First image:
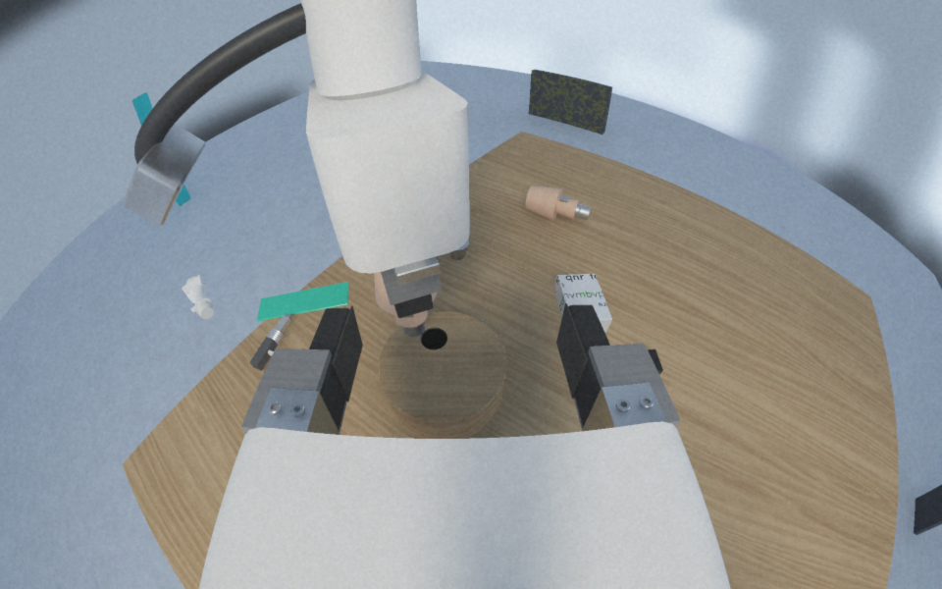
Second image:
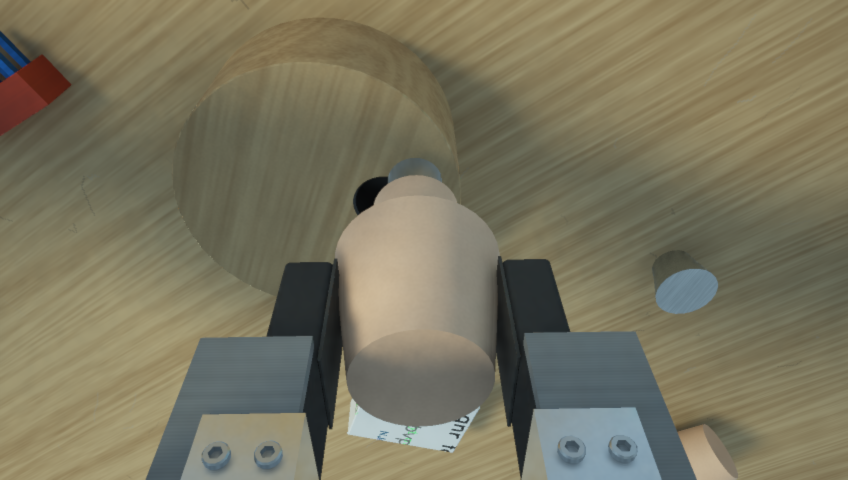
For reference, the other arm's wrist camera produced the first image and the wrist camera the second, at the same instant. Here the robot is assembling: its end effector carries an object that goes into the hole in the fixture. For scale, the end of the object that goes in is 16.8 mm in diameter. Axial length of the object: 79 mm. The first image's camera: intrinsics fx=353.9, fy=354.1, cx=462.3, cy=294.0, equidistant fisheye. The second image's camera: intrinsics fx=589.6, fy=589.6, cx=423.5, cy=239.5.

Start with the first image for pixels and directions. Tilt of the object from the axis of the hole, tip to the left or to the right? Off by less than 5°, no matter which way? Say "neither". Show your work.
Tip at [414, 328]
10 mm back along its center line: [412, 320]
If it were straight, that would be at [412, 320]
The difference has a component of 0.0 px to the left
At about 1.35 px/mm, that's 0.0 / 1.35 = 0.0 mm
Its back end leans asin(0.0 / 10) = 0° that way
Answer: neither

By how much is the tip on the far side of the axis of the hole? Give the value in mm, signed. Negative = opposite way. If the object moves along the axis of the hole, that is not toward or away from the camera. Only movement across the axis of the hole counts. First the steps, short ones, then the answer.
The first image: tip at [414, 328], hole at [434, 338]
The second image: tip at [414, 180], hole at [384, 203]
Let g be the gap along the axis, d the offset away from the first image's camera, and s the offset to the right in the first image
s ≈ -13.6 mm
In the first image it looks 9.7 mm out along the axis: 0.57 g + 0.82 d + 0.04 s = 9.7
In the second image it looks 8.9 mm across the axis (right is positive): 1.0 d - 0.04 s = 8.9
Solving: g = 6.0 mm, d = 8.4 mm
Answer: 8.4

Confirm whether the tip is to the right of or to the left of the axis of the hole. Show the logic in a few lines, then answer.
Tip at [414, 328], hole at [434, 338]
Gap along the axis ≈ 5.8 mm
Pushed straight in, it lands at [415, 332]
Its miss has a component of 17.7 px to the left
Scale that way ≈ 1.3 px/mm
Offset = 17.7 / 1.3 = 13.6 mm
Answer: Left

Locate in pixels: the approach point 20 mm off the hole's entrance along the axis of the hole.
[431, 322]

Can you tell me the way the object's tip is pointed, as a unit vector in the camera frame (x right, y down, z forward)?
[0.03, 0.67, 0.74]

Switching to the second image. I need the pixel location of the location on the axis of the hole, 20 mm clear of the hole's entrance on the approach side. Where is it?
[381, 239]

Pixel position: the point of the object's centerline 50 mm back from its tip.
[418, 287]

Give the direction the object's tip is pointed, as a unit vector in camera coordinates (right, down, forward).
[-0.03, -0.60, 0.80]

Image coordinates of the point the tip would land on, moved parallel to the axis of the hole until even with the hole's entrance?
[414, 170]
